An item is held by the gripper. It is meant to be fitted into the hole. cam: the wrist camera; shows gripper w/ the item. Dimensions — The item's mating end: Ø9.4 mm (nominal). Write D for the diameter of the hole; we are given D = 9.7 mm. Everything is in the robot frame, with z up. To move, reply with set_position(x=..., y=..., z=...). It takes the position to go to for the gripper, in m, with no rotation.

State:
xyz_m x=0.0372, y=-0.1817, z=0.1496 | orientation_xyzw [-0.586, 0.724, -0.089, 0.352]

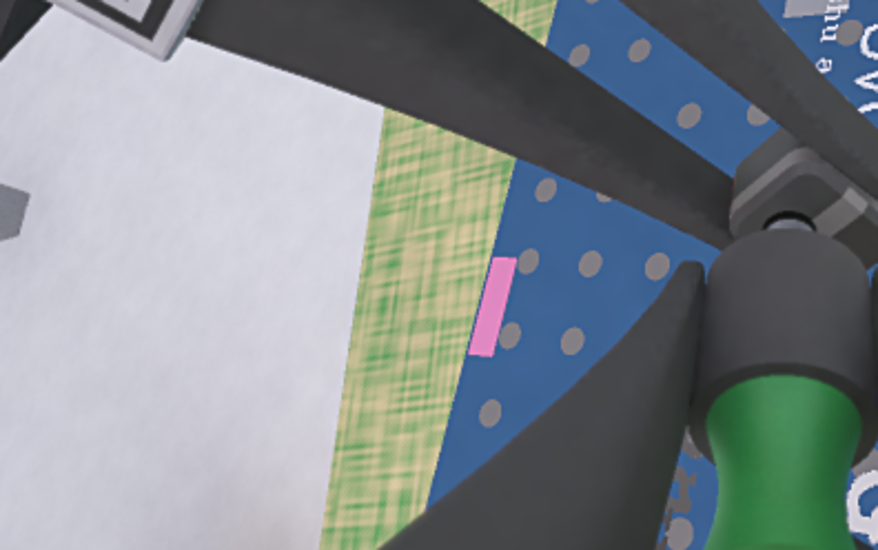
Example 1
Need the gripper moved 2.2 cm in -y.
set_position(x=0.0372, y=-0.2037, z=0.1496)
